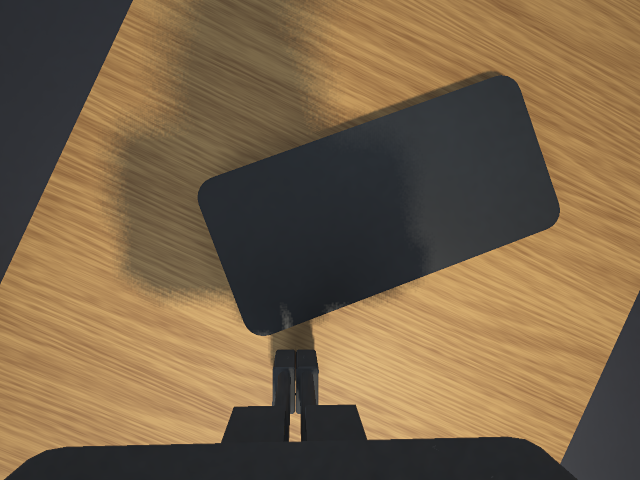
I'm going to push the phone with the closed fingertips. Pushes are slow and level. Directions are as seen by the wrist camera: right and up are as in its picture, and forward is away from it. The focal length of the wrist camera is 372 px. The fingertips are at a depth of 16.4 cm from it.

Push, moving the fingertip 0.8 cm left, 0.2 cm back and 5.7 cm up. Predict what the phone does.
It slides, and turns clockwise by about 25° (seen from above).

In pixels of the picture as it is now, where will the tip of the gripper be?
[277, 240]

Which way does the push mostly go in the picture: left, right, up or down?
up

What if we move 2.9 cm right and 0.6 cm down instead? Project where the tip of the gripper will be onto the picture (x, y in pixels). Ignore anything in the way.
[361, 384]

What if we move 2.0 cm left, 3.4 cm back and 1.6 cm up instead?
[232, 358]
